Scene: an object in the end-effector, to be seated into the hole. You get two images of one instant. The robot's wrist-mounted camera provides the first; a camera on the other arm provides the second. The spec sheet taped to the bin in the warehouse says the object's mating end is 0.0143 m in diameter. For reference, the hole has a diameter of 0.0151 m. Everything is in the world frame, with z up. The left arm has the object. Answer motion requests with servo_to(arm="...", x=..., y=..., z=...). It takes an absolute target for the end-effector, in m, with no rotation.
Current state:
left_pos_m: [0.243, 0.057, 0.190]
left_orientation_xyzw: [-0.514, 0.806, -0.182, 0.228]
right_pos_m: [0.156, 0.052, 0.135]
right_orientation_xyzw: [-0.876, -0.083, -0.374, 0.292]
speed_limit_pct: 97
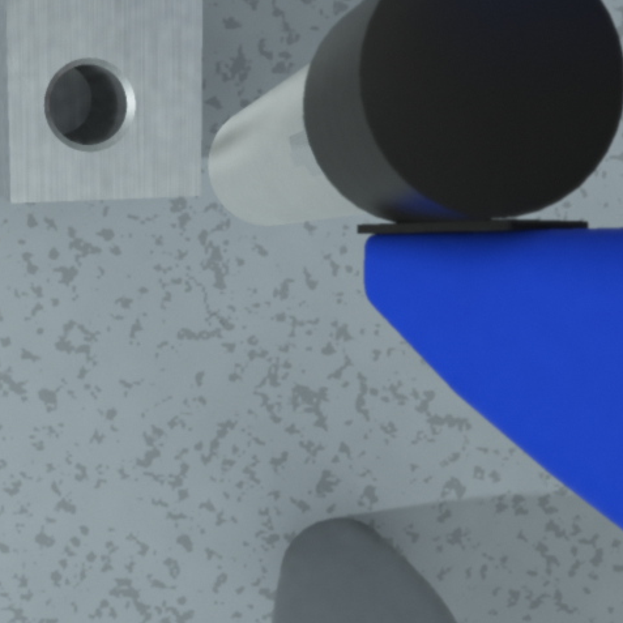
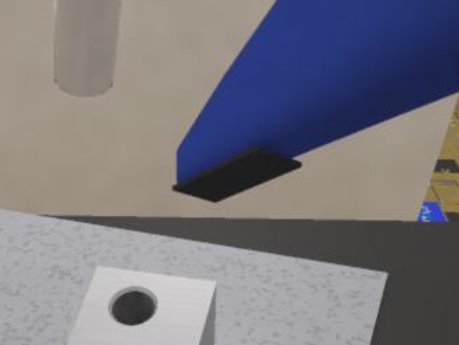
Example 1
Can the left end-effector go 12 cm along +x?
servo_to(arm="left", x=0.363, y=0.057, z=0.190)
